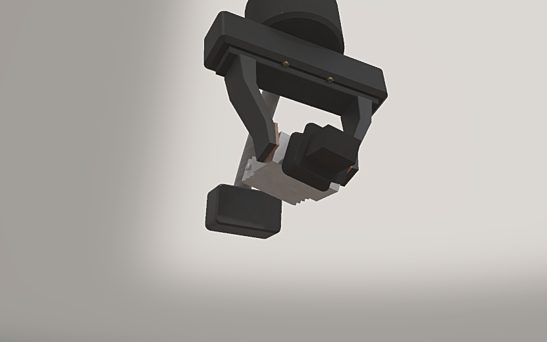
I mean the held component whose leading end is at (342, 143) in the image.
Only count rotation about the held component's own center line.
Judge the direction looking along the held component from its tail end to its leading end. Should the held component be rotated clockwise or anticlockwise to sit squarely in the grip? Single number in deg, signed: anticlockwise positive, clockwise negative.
-9
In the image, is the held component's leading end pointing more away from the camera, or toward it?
toward
